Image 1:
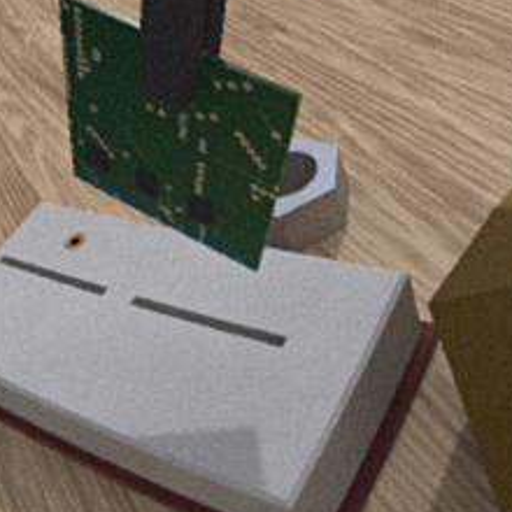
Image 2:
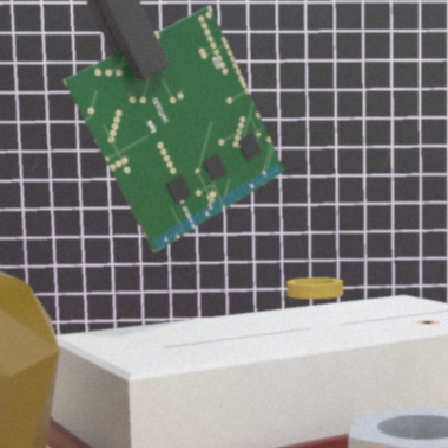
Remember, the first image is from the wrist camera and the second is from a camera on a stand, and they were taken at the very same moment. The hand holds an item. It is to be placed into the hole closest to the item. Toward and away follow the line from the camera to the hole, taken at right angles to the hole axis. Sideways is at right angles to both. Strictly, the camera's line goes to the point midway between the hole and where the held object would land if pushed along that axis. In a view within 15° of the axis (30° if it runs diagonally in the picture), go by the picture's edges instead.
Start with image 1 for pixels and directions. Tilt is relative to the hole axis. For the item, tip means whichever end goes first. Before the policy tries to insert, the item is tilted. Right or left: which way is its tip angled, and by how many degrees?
Left, 17 degrees
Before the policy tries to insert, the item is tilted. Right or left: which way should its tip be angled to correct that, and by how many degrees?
Right, 17 degrees
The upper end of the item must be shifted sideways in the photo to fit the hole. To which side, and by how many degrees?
Left, 17°
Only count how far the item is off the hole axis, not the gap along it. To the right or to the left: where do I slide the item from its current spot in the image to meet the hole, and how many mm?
To the left, 3.3 mm
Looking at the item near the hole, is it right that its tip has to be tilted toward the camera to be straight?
Yes
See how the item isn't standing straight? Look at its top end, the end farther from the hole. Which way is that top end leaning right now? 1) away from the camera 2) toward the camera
2
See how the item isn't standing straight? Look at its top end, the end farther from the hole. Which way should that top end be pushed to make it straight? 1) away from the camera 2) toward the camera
1
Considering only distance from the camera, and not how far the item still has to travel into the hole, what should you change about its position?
Move it farther from the camera
